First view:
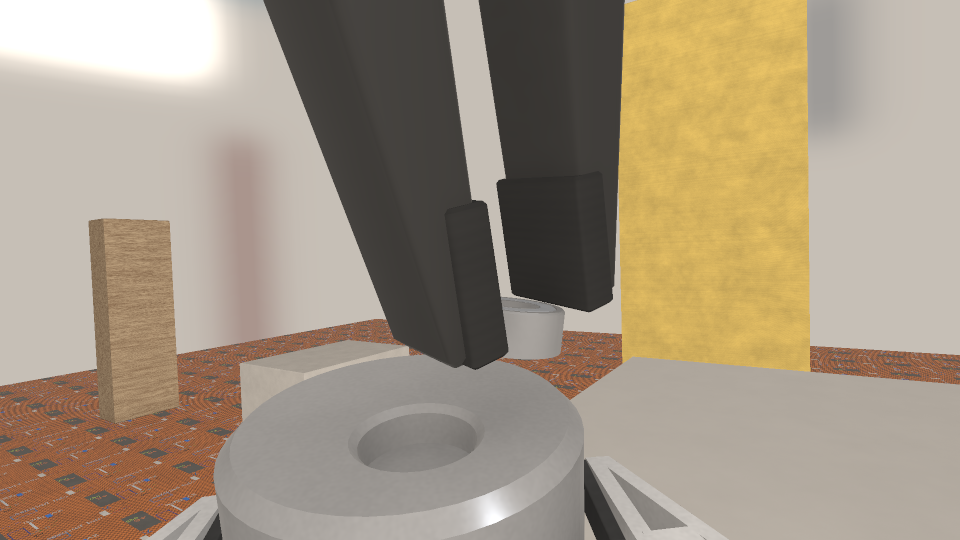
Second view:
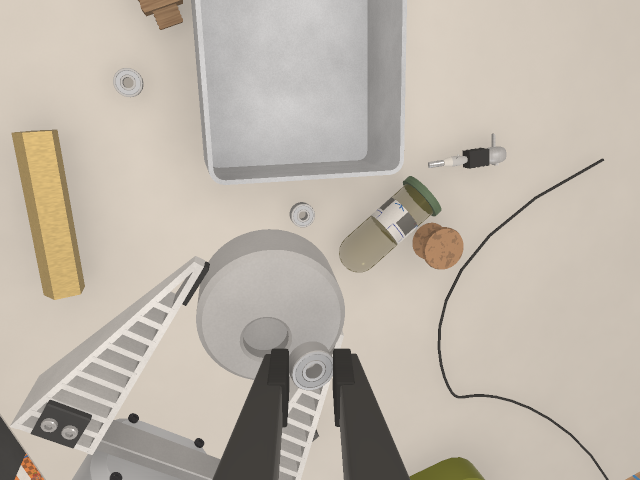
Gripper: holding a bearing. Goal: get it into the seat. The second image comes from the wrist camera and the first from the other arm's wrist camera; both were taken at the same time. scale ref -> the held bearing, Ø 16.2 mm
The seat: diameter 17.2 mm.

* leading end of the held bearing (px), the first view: [507, 345]
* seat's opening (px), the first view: [417, 433]
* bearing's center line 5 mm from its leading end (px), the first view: [510, 312]
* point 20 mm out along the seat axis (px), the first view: [408, 297]
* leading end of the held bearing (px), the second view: [308, 361]
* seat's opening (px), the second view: [266, 339]
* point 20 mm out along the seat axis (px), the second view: [269, 371]
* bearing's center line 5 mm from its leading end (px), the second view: [312, 368]
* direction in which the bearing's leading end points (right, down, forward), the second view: [-0.33, -0.34, 0.88]
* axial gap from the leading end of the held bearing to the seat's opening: 11 mm
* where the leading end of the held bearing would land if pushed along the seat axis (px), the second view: [304, 345]
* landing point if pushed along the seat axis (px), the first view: [509, 410]
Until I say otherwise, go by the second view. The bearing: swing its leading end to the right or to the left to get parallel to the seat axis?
right
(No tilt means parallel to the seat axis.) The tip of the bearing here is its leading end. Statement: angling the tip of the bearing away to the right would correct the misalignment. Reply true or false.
true
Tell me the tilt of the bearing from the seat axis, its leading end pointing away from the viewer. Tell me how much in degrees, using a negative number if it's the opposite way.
-1
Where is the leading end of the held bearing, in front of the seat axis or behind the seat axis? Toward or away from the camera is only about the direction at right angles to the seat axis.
behind
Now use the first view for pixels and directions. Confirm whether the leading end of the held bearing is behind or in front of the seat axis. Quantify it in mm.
5 mm behind
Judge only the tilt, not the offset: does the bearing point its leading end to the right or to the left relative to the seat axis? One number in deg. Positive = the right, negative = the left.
-8
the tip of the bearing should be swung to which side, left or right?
right
